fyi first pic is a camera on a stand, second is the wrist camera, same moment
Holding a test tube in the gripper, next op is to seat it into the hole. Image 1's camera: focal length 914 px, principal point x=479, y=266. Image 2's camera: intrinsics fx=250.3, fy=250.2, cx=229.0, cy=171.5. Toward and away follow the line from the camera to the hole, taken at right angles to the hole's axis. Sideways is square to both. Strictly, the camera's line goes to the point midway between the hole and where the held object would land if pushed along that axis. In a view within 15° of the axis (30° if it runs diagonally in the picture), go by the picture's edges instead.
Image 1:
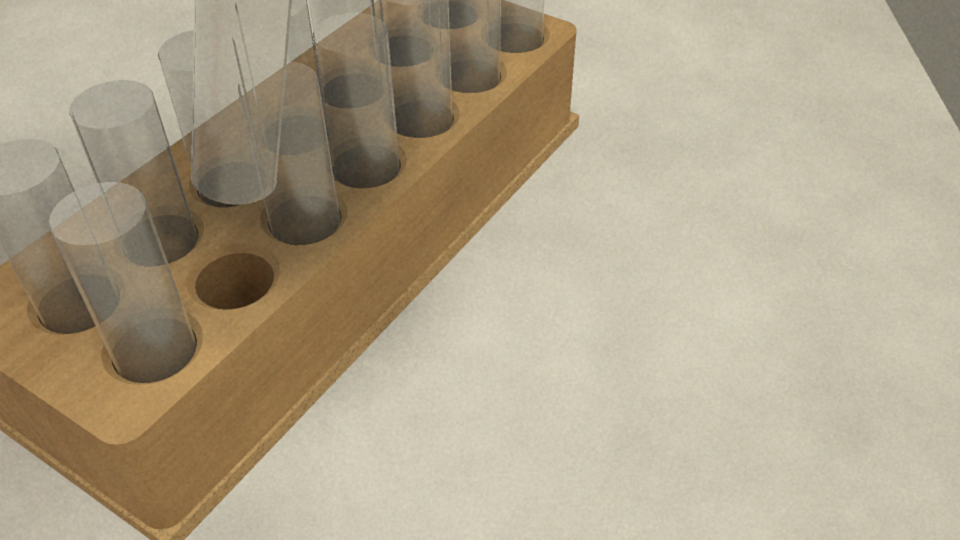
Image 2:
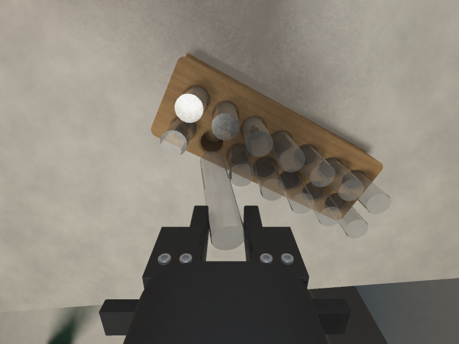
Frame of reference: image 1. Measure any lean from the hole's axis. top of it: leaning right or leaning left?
right
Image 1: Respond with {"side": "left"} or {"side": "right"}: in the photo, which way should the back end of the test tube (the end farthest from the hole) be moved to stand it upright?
{"side": "left"}
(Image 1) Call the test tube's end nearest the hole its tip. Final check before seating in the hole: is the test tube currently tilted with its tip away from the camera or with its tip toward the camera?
It is tilted with its tip 3° toward the camera.
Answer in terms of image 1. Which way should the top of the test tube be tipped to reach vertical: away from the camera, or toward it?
toward
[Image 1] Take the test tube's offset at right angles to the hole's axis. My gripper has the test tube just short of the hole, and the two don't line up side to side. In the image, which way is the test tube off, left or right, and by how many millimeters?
Right, 6 mm
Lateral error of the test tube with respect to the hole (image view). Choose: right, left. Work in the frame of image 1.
Right
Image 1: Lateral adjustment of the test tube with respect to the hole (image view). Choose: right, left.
Left
